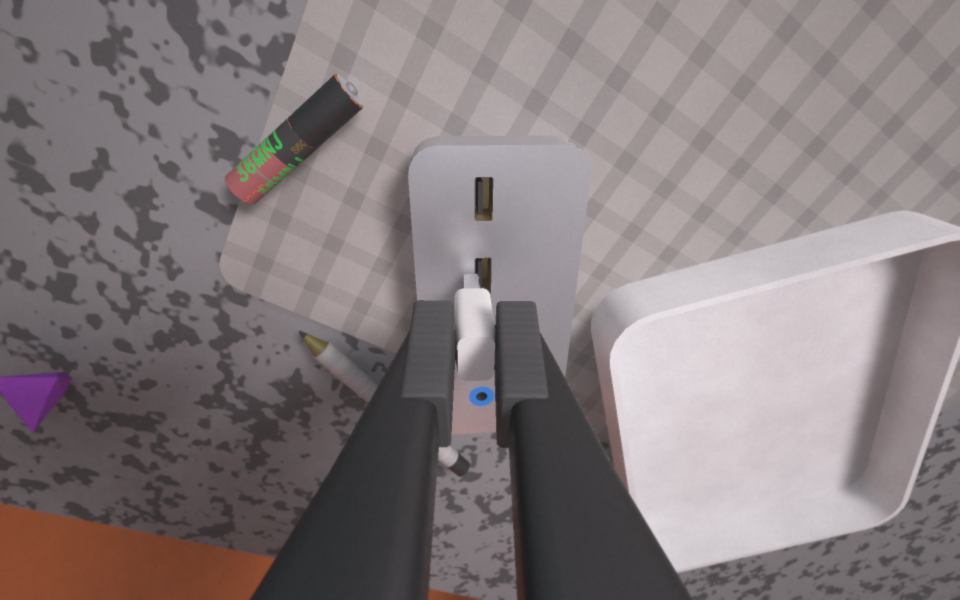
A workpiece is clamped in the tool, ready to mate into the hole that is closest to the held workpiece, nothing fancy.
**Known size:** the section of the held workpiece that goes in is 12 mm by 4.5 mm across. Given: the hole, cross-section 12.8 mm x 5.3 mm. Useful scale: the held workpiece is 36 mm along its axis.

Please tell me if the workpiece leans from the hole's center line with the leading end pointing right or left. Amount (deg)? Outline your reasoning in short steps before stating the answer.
Leading end at x=470, y=291
30 mm back along its center line: x=475, y=345
If it were straight, that would be at x=477, y=346
The difference has a component of 2.6 px left
At about 3.95 px/mm, that's 2.6 / 3.95 = 0.7 mm
Its back end leans asin(0.7 / 30) = 1° that way, so its leading end points right
Final answer: 1° right

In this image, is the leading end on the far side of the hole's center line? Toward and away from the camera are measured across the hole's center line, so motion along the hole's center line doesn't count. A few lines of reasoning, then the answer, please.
Leading end at x=470, y=291, hole at x=483, y=276
Gap along the axis ≈ 1.5 mm
Pushed straight in, it lands at x=470, y=289
Its miss has a component of 10.3 px away from the camera
Scale that way ≈ 2.83 px/mm
Offset = 10.3 / 2.83 = 3.6 mm
Final answer: Yes

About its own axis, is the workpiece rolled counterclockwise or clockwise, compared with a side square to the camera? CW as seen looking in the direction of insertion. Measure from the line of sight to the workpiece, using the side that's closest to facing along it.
Clockwise

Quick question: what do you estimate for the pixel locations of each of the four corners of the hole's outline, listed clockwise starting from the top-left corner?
x=474, y=258, x=491, y=257, x=491, y=294, x=474, y=294

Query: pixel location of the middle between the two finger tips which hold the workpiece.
x=474, y=329

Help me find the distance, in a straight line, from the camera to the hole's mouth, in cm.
13.7 cm

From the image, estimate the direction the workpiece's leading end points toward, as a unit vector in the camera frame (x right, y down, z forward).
[-0.06, -0.47, 0.88]

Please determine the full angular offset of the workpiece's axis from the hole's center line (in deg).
2
